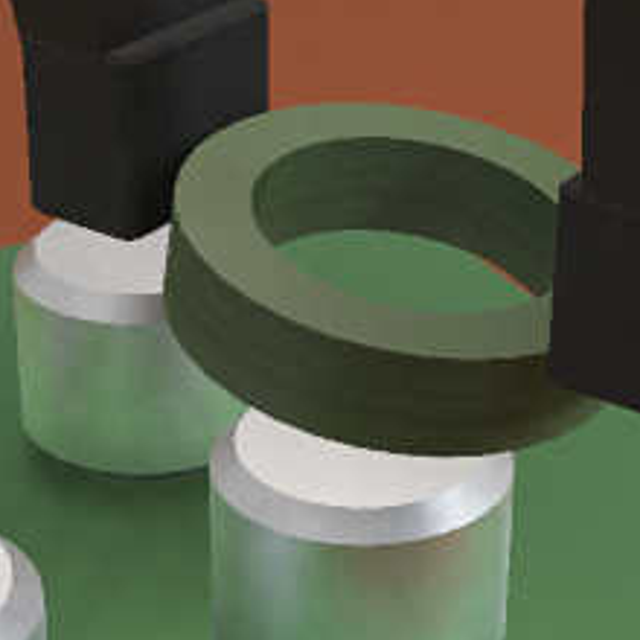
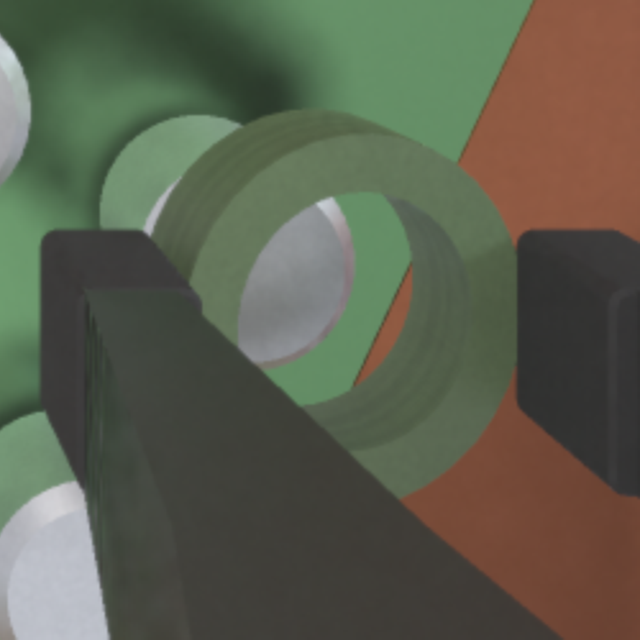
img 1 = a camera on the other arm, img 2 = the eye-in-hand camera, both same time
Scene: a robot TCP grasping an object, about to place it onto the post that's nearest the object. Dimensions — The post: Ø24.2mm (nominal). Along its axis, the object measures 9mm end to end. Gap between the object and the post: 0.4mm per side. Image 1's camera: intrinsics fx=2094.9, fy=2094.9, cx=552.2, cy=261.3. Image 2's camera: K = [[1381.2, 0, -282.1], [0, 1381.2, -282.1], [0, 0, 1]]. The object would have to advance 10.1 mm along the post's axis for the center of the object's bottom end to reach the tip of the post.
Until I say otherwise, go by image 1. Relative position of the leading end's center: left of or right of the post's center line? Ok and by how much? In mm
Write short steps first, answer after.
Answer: Leading end at (397, 315), post at (363, 437)
Gap along the axis ≈ 10.1 mm
Pushed straight on, it lands at (394, 428)
Its miss has a component of 31.1 px right
Scale that way ≈ 12.63 px/mm
Offset = 31.1 / 12.63 = 2.5 mm
Answer: Right, 2.5 mm
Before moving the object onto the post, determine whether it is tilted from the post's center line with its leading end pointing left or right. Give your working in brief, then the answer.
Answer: Leading end at (397, 315)
10 mm back along its center line: (418, 206)
If it were straight, that would be at (400, 198)
The difference has a component of 18.3 px right
At about 13.29 px/mm, that's 18.3 / 13.29 = 1.4 mm
Its back end leans asin(1.4 / 10) = 8° that way, so its leading end points left
Answer: Left
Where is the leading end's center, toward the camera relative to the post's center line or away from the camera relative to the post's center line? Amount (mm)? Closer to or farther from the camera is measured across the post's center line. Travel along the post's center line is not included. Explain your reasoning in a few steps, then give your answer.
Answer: Image 1: leading end at (397, 315), post at (363, 437)
Image 2: leading end at (303, 284), post at (253, 270)
Let g be the gap along the axis, d the offset away from image 1's camera, and s the offset to the right in image 1
s ≈ 2.5 mm
In image 1 it looks 9.5 mm out along the axis: 0.86 g + 0.52 d = 9.5
In image 2 it looks 4.0 mm out along the axis: 0.49 g - 0.86 d + 0.16 s = 4.0
Solving: g = 10.1 mm, d = 1.6 mm
Answer: Away, 1.6 mm
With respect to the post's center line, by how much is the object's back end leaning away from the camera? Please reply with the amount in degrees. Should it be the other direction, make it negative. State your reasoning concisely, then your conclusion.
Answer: Leading end at (397, 315)
10 mm back along its center line: (418, 206)
If it were straight, that would be at (400, 198)
The difference has a component of 5.4 px toward the camera
At about 5.54 px/mm, that's 5.4 / 5.54 = 1.0 mm
Its back end leans asin(1.0 / 10) = 6° that way, so its leading end points away from the camera
Answer: -6
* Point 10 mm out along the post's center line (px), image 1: (365, 326)
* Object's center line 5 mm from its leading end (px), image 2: (332, 304)
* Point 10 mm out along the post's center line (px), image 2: (291, 309)
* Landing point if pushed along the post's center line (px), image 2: (264, 246)
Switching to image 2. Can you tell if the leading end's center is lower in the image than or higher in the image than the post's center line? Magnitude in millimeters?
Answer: Higher, 2.7 mm
